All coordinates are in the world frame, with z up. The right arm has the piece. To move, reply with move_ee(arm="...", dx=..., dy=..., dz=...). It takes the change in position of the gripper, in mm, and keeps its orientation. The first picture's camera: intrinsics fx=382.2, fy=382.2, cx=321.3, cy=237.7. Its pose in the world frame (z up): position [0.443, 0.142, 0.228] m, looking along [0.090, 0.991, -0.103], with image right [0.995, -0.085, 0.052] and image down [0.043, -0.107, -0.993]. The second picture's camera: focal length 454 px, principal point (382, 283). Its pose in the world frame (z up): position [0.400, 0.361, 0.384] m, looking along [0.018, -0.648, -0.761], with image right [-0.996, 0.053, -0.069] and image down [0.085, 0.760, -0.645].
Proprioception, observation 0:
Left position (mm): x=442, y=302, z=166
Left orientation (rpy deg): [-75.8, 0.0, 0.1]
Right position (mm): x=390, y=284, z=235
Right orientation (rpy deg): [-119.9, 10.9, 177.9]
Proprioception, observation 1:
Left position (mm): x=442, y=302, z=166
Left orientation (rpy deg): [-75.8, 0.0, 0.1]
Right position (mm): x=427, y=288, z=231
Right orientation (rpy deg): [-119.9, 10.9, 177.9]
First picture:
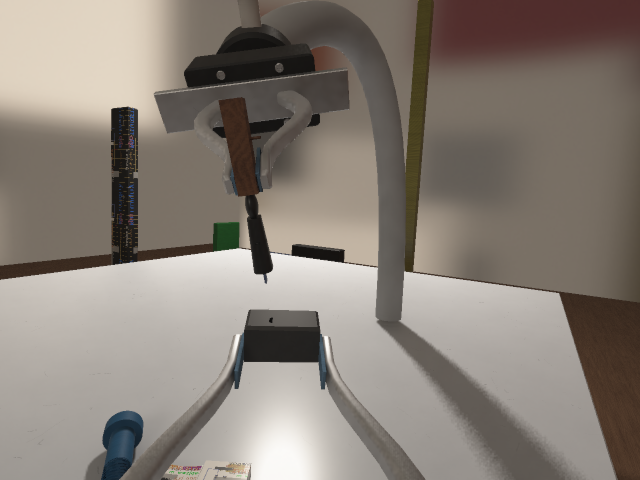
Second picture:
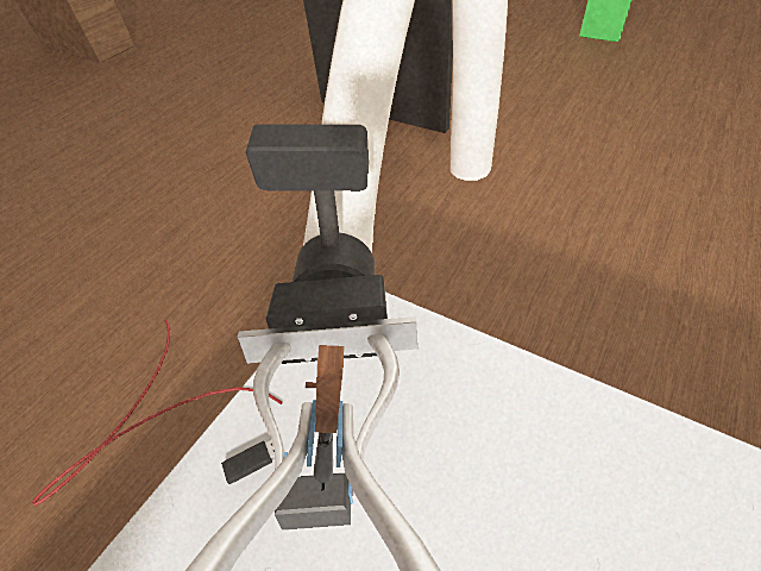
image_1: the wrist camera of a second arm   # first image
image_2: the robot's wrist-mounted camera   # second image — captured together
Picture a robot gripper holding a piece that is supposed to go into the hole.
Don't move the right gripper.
move_ee(arm="right", dx=0, dy=0, dz=0)

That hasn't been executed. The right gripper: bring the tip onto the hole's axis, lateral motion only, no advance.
move_ee(arm="right", dx=3, dy=-4, dz=-1)

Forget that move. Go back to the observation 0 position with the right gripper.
move_ee(arm="right", dx=-37, dy=-4, dz=4)
